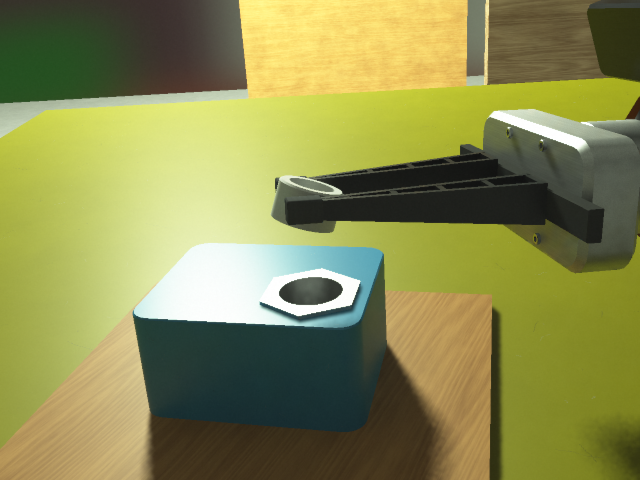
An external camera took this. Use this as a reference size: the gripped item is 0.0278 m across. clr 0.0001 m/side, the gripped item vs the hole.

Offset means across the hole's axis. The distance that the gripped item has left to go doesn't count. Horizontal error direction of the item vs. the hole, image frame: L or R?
L
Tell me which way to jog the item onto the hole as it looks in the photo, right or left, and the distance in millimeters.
Right, 1.3 millimeters
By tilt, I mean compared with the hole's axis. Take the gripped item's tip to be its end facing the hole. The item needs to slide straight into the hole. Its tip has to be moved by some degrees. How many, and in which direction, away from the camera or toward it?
7 degrees, away from the camera.
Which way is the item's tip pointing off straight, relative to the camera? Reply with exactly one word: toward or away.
toward
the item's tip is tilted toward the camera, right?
yes
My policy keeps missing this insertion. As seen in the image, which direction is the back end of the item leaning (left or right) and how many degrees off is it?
Right, 18 degrees
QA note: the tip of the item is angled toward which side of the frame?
Left
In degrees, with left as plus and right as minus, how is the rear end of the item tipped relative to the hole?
-18°
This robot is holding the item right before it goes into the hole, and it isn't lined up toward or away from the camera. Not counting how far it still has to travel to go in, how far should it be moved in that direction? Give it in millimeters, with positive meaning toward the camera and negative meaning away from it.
+4.2 mm
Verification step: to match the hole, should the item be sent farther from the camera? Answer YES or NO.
NO
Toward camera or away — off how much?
4.2 mm away from the camera.
